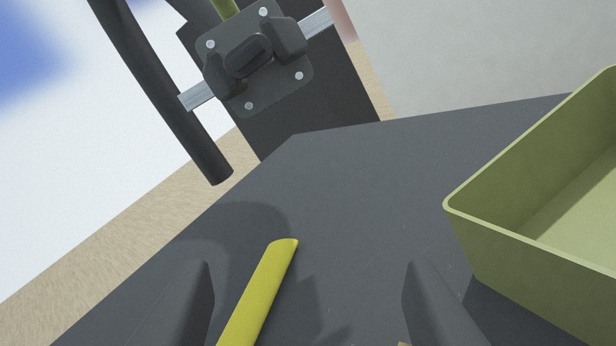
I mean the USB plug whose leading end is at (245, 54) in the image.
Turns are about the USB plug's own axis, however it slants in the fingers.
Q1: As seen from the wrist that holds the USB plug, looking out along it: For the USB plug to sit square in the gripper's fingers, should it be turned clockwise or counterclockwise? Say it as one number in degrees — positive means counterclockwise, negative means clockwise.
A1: +5.7
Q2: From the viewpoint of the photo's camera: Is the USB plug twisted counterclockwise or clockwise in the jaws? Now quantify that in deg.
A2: 5.7° counterclockwise
